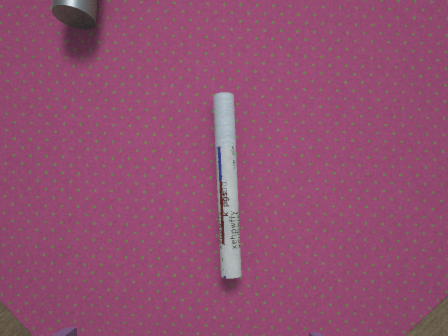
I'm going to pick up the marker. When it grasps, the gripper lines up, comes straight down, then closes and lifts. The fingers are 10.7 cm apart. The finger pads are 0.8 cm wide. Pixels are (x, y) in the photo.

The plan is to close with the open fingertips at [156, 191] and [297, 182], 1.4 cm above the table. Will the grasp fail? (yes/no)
yes
